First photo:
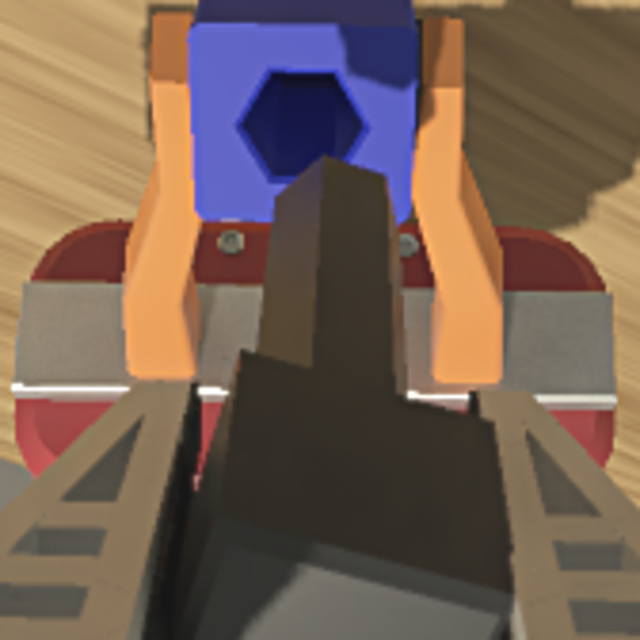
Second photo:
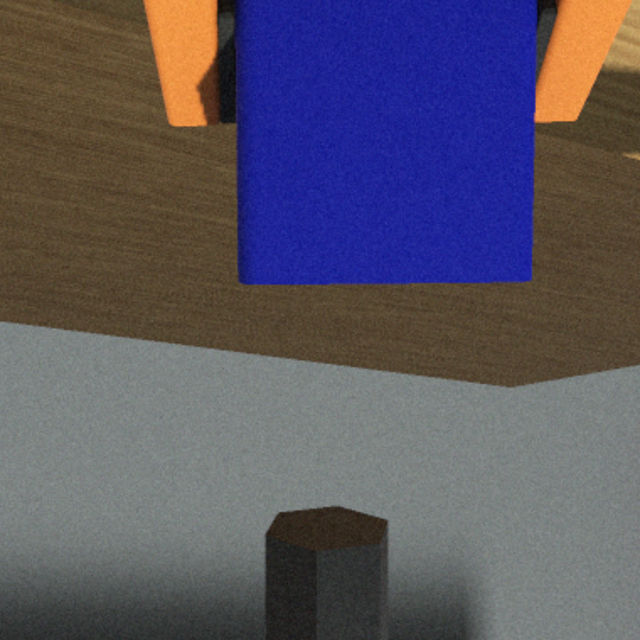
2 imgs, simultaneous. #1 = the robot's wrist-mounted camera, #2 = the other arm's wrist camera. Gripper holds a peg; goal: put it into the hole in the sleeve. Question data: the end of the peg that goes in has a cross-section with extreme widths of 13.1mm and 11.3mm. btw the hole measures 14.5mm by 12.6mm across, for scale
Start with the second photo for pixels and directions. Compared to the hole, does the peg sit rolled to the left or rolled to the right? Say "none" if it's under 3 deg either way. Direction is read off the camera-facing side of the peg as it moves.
Right
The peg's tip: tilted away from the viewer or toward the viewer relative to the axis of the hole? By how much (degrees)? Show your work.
Tip at (327, 527)
10 mm back along its center line: (327, 623)
If it were straight, that would be at (327, 623)
The difference has a component of 0.0 px away from the viewer
At about 4.23 px/mm, that's 0.0 / 4.23 = 0.0 mm
Its back end leans asin(0.0 / 10) = 0° that way
=> 0 deg
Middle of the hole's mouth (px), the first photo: (302, 127)
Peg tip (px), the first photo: (337, 215)
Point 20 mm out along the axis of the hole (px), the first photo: (296, 195)
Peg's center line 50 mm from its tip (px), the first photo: (328, 506)
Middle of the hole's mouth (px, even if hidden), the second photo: (373, 262)
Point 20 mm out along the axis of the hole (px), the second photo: (372, 464)
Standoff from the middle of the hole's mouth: 26.7 mm
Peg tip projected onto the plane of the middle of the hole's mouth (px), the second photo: (326, 261)
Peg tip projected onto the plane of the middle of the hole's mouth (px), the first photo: (340, 121)
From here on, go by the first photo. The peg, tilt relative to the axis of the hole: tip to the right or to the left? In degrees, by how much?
0 deg
